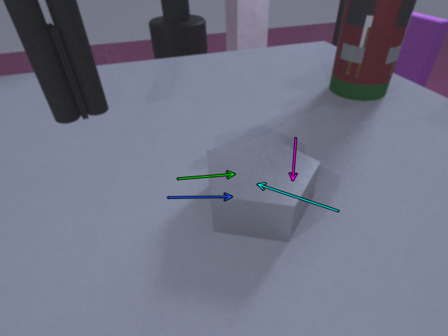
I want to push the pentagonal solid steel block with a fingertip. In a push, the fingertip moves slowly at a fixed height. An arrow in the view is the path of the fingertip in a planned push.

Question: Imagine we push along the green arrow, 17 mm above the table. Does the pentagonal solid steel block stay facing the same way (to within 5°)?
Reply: No
